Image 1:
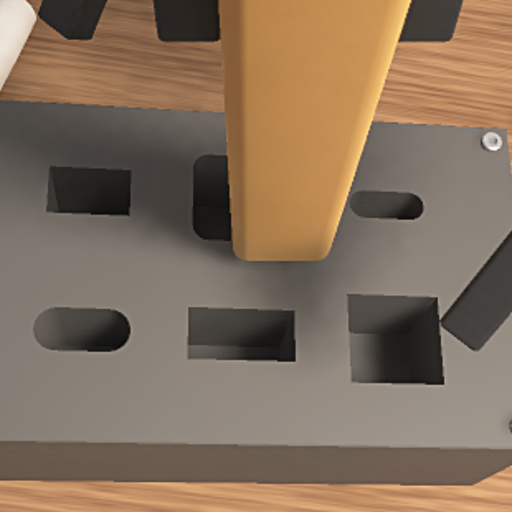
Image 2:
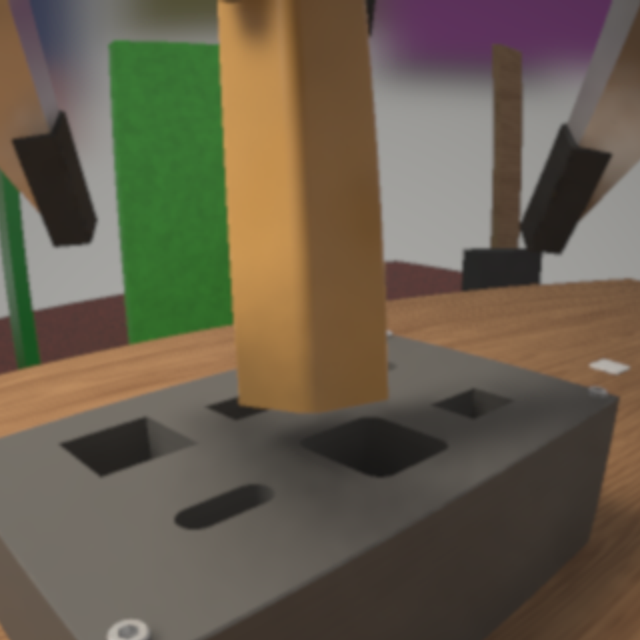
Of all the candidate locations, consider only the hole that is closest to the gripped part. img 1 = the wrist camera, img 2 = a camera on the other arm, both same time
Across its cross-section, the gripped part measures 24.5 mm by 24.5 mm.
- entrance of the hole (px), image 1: [240, 198]
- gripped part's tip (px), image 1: [281, 213]
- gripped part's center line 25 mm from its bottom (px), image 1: [285, 174]
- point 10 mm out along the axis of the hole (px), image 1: [244, 177]
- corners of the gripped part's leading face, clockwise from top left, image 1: [232, 166], [329, 166], [330, 260], [232, 260]
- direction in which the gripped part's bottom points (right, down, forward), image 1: [0.00, 0.13, 0.99]
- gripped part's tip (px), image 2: [313, 400]
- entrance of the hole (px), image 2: [374, 443]
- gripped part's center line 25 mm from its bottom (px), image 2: [308, 281]
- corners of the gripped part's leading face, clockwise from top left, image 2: [232, 403], [315, 389], [396, 398], [310, 414]
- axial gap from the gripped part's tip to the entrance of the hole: 9.7 mm
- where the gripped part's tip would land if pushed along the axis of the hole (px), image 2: [313, 442]
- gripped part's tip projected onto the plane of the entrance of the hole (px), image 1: [276, 231]
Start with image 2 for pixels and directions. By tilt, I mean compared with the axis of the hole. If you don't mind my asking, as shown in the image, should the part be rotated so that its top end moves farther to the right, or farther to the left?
Its top end should move 3° farther to the right.
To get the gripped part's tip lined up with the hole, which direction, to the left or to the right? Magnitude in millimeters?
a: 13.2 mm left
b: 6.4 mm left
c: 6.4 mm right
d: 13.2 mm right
d
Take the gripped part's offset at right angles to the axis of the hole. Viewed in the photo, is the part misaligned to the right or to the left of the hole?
Left
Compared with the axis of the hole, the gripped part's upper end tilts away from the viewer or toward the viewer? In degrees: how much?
away, 11 deg
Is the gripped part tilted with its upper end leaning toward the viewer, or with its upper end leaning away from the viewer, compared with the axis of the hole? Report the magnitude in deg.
away, 11 deg
